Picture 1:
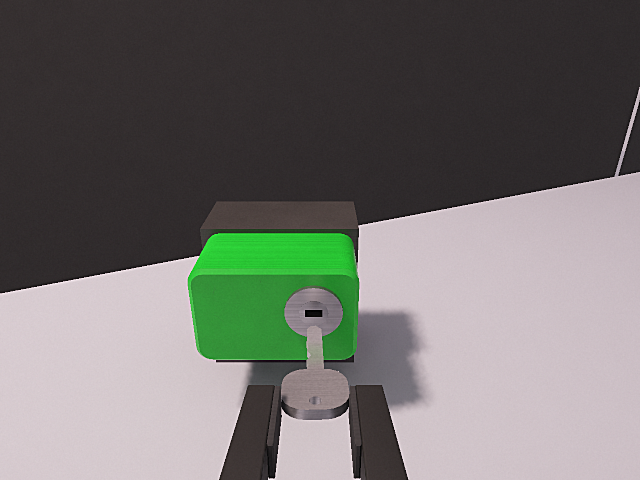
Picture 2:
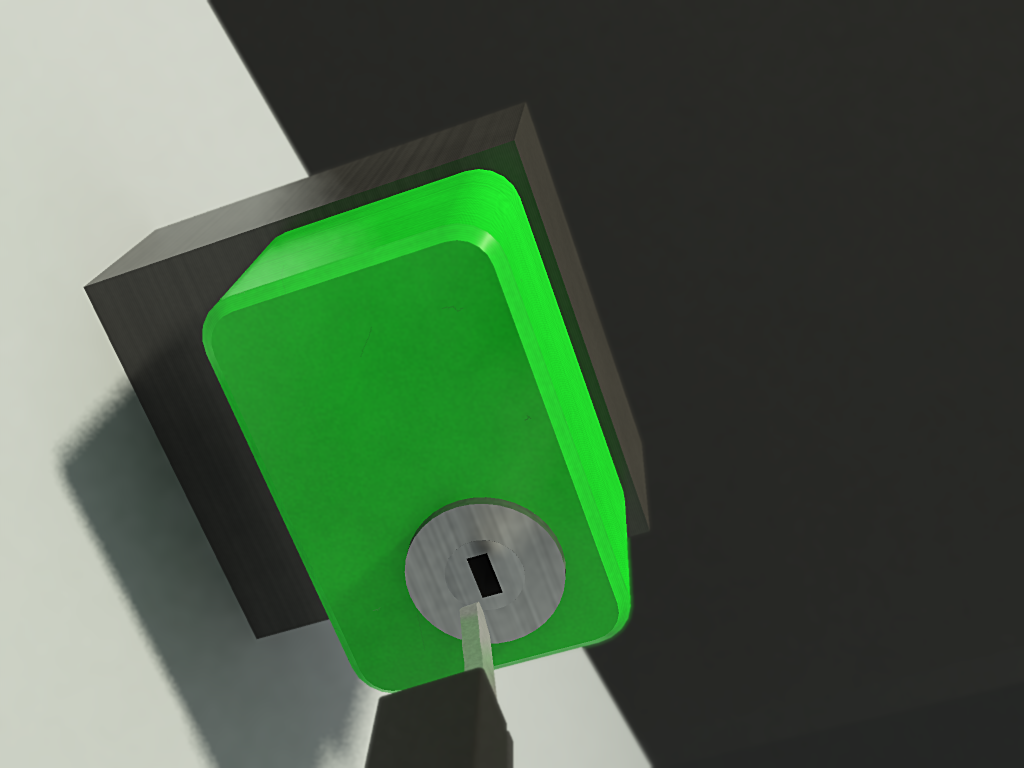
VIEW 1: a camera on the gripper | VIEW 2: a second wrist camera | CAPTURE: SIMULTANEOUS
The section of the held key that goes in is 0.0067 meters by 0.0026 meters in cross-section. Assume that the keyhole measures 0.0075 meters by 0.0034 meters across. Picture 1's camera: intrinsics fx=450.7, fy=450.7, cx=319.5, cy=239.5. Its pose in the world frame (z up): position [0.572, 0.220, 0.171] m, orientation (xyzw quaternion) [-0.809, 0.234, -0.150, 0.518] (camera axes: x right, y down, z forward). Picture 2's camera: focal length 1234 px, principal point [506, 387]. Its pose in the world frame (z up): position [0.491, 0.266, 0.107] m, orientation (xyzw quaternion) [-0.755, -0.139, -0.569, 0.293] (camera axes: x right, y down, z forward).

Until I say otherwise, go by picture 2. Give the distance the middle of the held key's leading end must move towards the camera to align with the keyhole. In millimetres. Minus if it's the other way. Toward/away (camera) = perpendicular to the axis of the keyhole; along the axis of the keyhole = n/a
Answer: 0.5
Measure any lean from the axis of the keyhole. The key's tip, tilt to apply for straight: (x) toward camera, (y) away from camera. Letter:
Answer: x
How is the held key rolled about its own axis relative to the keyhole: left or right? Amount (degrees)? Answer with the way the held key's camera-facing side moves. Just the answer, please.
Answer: 0.0 deg
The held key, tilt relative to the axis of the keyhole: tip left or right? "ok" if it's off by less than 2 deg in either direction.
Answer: Left
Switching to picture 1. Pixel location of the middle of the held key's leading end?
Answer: [313, 328]
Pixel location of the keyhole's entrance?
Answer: [313, 313]
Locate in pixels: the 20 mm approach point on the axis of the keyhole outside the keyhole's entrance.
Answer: [312, 342]
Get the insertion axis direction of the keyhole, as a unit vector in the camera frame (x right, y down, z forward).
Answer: [0.00, -0.42, 0.91]
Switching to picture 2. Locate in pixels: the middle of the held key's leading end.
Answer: [472, 609]
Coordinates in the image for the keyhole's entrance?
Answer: [484, 575]
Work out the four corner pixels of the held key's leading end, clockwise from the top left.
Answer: [462, 607], [478, 601], [483, 612], [466, 618]
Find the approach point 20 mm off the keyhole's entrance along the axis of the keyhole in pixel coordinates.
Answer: [473, 648]
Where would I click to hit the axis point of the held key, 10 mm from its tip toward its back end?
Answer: [476, 646]
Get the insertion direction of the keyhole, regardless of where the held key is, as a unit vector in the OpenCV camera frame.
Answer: [0.06, -0.38, 0.92]
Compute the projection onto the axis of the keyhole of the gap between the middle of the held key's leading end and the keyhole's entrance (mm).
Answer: 9.5 mm
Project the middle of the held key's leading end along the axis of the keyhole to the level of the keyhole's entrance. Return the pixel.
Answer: [478, 577]
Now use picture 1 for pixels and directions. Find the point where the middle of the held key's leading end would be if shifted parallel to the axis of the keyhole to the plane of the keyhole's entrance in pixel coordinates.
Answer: [313, 315]
